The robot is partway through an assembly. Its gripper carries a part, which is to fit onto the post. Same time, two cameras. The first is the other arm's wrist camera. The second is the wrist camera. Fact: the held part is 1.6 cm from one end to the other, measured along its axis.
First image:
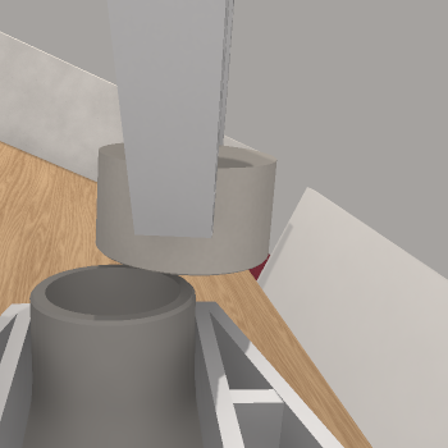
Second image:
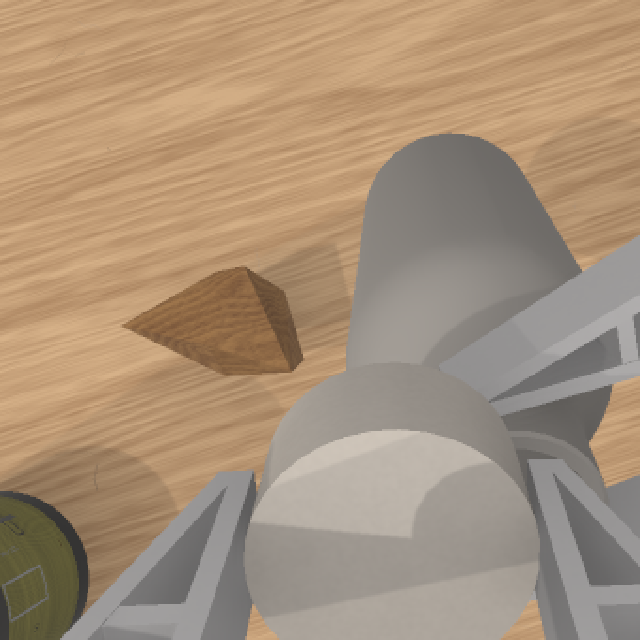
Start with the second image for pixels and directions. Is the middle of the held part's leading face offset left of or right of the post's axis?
Left
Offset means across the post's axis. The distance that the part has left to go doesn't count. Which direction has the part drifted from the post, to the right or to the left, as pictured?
It has drifted to the left.
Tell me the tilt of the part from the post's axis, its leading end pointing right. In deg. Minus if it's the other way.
-1
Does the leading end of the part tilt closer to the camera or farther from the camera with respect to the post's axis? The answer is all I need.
Farther
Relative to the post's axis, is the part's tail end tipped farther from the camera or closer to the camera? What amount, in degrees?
Closer, 3°
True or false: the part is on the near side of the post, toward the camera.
True
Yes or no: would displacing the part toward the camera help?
No
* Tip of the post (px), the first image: (113, 288)
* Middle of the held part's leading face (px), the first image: (181, 246)
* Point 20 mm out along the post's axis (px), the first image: (111, 153)
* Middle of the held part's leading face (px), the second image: (392, 476)
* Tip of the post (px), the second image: (511, 518)
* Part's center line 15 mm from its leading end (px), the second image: (393, 557)
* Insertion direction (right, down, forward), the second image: [-0.04, -0.37, 0.93]
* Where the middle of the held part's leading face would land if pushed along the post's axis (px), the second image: (392, 463)
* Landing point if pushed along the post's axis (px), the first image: (180, 262)
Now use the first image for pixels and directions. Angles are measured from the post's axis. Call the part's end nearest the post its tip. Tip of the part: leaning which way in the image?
Left
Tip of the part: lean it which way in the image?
Right
